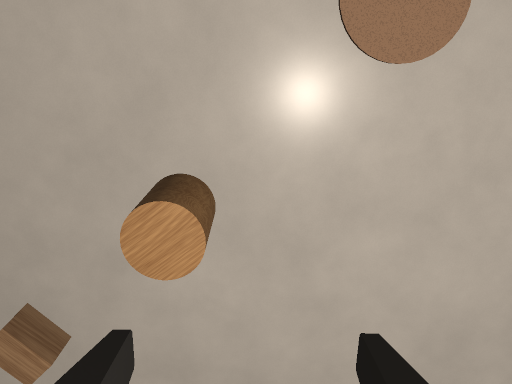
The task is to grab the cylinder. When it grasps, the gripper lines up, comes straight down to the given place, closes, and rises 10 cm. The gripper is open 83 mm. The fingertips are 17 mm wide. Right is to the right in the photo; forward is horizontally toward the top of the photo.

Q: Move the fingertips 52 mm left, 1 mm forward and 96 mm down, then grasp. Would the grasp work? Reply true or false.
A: true
